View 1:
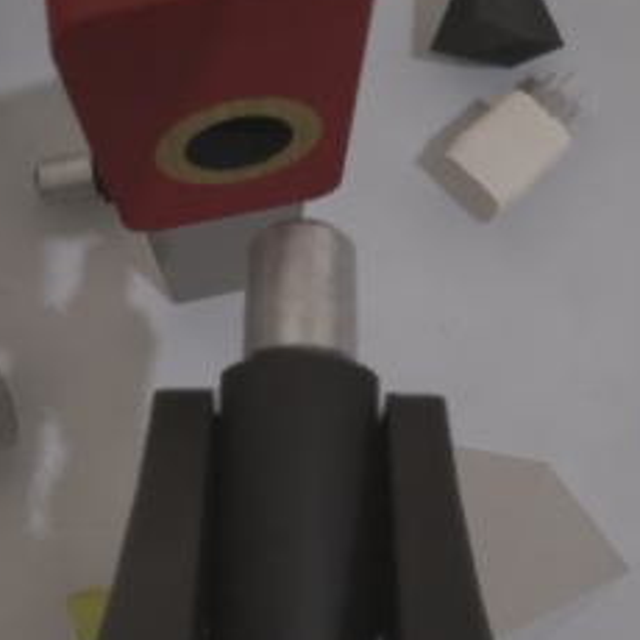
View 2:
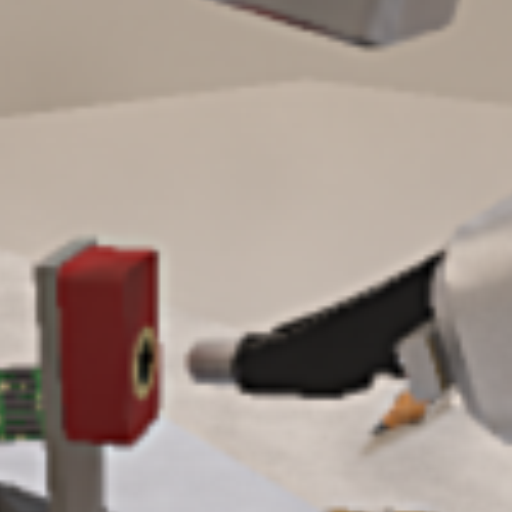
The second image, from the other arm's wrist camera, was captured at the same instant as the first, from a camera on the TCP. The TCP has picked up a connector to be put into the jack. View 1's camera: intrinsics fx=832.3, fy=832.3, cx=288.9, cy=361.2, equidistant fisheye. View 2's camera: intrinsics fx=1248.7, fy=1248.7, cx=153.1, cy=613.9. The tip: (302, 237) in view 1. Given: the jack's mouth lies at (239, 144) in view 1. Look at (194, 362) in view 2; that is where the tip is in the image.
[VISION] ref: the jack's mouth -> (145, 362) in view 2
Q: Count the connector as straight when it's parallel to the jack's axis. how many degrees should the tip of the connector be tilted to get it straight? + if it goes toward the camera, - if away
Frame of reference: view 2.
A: +16°
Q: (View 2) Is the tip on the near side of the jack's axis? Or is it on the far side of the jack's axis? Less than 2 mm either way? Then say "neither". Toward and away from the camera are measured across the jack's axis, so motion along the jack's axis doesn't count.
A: Far side
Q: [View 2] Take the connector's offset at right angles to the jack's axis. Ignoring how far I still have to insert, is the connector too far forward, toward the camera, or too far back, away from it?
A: It's too far back.
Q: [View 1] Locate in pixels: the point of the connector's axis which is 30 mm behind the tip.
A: (295, 571)
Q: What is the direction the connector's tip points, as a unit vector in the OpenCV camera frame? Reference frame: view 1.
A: [0.02, -0.94, 0.35]
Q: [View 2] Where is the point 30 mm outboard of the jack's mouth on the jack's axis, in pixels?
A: (273, 374)
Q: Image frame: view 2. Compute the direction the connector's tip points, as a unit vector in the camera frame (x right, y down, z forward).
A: [-0.84, -0.14, 0.53]
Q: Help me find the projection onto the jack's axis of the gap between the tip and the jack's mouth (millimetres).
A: 10.6 mm
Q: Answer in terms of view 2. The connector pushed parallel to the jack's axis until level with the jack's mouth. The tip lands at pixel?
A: (150, 358)
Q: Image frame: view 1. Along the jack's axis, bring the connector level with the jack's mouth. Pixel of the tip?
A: (277, 137)
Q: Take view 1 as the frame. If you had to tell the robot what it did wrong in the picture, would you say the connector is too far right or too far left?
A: I'd say it's too far right.
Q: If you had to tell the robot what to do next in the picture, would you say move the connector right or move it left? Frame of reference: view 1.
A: I'd say move it left.
